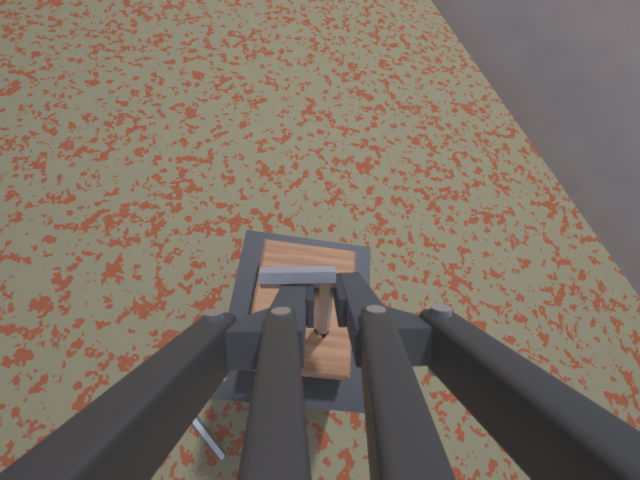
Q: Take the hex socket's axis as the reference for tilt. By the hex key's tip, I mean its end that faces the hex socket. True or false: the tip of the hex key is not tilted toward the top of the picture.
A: True
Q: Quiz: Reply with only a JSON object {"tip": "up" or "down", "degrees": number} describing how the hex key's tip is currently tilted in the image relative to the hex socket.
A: {"tip": "down", "degrees": 6}
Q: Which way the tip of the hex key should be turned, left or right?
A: It should be turned to the left.
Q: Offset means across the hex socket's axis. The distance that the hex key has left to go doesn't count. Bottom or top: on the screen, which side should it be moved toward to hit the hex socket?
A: bottom
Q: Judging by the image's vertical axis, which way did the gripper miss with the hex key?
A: Up
